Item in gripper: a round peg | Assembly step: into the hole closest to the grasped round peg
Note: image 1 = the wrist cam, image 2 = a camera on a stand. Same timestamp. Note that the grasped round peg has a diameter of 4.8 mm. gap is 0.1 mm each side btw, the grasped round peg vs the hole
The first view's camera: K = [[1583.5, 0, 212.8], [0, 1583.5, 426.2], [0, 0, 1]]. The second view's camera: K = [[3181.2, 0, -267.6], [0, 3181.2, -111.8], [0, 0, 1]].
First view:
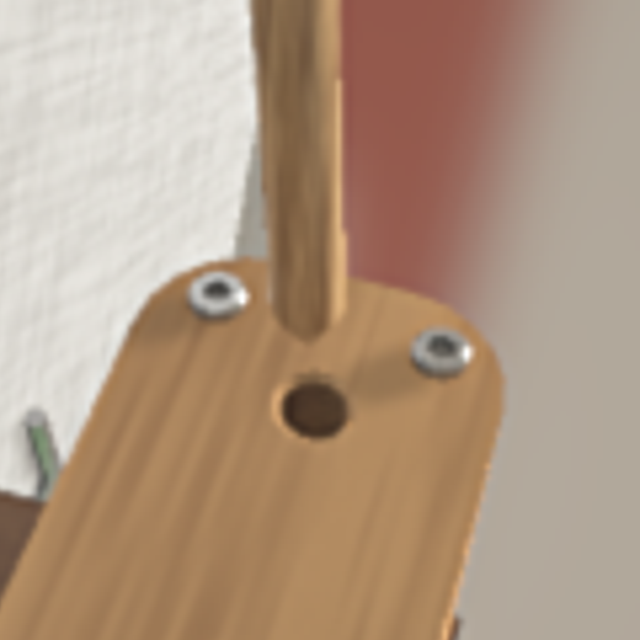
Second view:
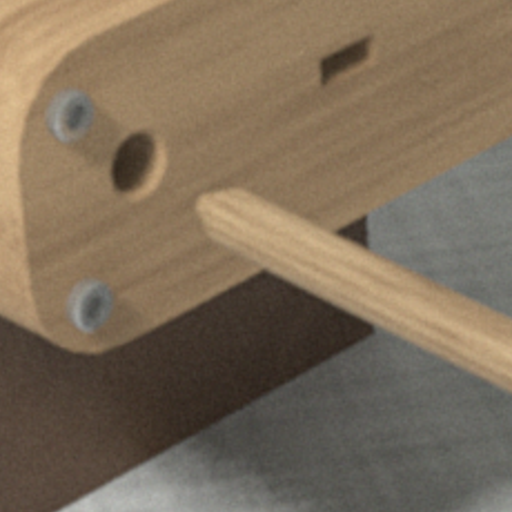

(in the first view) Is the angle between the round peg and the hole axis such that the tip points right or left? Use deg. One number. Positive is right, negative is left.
4

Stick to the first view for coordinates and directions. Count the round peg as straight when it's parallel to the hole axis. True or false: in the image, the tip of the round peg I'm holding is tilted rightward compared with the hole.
True
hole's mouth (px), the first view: (315, 405)
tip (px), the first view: (308, 333)
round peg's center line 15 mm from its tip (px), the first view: (301, 176)
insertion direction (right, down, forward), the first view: [0.00, 0.59, 0.81]
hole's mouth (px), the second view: (138, 164)
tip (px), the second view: (203, 204)
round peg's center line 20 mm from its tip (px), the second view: (397, 299)
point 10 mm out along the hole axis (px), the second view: (226, 201)
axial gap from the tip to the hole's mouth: 7.6 mm
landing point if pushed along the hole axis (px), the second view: (138, 175)
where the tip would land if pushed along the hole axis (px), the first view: (303, 400)
